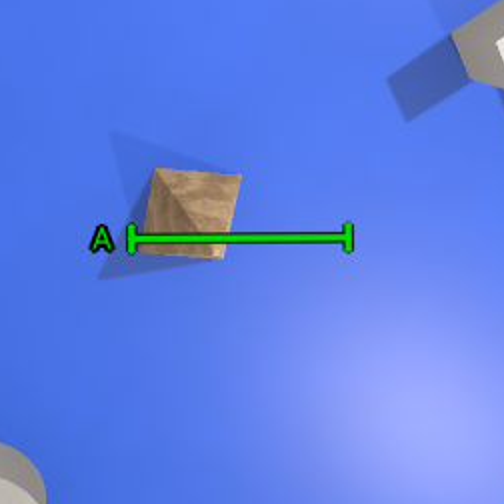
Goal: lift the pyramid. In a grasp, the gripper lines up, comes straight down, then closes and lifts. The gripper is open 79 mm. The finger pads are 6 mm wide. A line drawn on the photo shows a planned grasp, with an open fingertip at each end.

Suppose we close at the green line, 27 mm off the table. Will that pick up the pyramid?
Yes.
